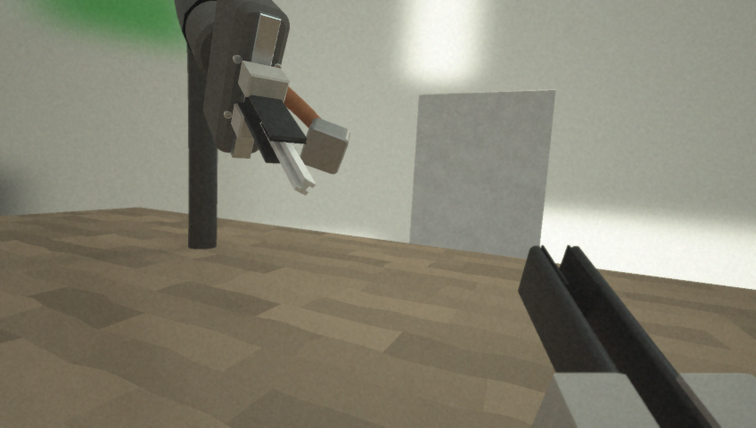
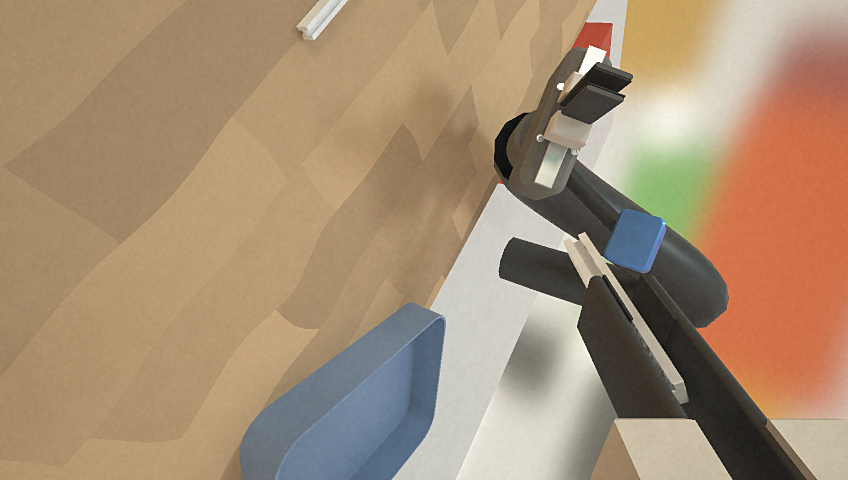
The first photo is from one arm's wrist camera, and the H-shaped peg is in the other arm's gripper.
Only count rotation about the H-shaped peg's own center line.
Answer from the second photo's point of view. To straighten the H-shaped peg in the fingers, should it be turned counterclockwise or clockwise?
Clockwise
